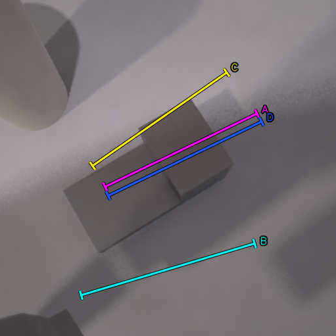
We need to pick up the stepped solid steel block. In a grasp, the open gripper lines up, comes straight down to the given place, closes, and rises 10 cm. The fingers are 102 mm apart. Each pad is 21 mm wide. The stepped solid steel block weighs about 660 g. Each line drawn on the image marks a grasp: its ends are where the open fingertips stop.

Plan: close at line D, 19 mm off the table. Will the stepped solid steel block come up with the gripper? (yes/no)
yes
